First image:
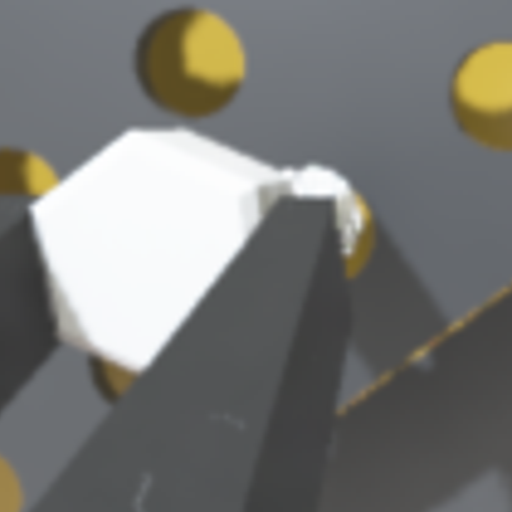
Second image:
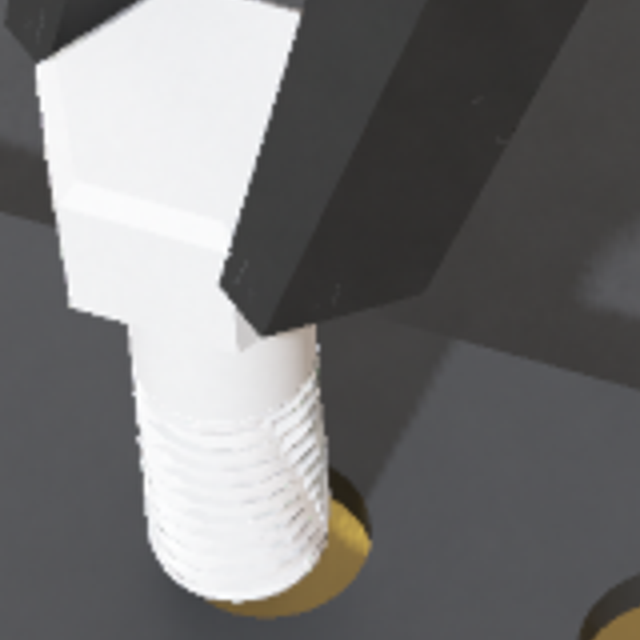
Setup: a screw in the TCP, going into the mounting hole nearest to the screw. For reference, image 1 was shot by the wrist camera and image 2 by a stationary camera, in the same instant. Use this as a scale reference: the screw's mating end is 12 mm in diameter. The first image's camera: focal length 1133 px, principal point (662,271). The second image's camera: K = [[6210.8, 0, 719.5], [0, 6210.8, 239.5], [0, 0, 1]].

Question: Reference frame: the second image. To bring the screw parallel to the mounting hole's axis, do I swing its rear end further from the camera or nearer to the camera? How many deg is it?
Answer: 0.3° further
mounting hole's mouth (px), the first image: (319,233)
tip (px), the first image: (313,216)
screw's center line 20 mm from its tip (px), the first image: (255,233)
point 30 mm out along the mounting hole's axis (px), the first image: (229,263)
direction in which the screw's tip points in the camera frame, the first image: [0.00, -0.13, 0.99]
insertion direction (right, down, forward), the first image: [-0.01, -0.13, 0.99]
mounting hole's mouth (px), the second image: (270,534)
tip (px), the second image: (240,531)
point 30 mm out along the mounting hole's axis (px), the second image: (245,254)
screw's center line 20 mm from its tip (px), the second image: (223,348)
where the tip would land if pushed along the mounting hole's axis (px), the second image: (242,550)
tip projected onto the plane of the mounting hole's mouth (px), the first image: (319,215)
